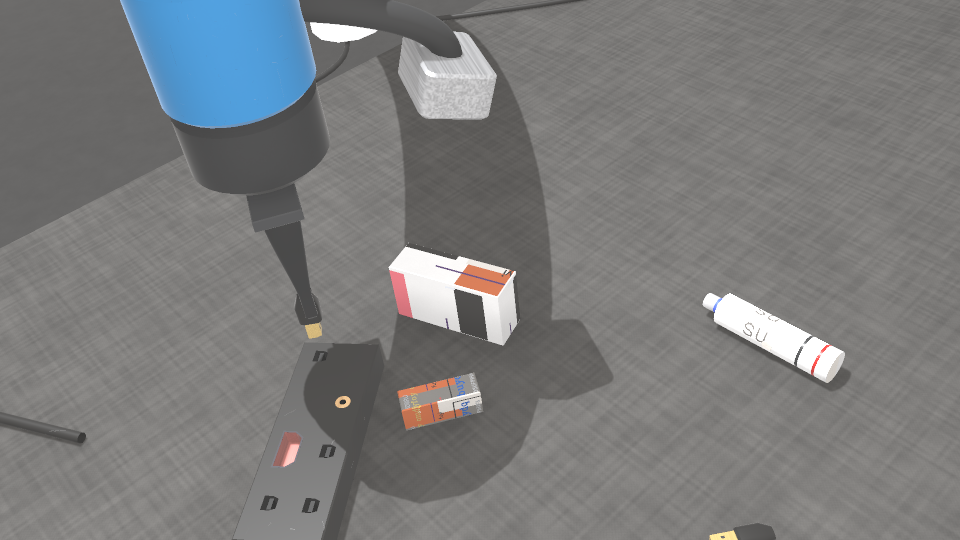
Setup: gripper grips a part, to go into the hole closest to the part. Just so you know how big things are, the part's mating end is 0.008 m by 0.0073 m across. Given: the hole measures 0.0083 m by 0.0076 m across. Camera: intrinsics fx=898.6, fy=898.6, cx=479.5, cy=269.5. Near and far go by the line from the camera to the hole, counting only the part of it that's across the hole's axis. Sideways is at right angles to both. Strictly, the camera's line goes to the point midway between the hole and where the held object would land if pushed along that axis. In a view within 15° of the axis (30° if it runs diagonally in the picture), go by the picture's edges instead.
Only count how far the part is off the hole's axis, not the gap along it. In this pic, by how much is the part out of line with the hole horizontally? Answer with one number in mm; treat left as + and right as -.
-1.4 mm
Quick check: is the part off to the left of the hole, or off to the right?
It's off to the right.
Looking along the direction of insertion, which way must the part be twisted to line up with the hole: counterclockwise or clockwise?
clockwise
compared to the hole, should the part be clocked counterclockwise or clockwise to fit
clockwise
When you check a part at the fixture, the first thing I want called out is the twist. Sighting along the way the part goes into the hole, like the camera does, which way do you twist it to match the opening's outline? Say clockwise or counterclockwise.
clockwise
